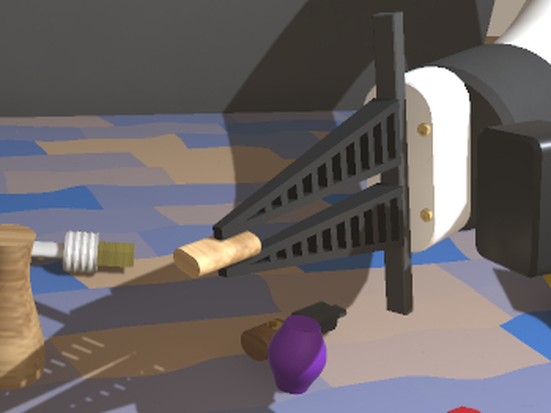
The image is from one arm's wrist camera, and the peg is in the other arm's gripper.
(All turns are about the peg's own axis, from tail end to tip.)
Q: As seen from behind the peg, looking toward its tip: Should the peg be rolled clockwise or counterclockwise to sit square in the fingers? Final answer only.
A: Clockwise

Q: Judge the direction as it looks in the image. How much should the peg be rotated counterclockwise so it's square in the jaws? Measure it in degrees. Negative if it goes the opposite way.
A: 15.5
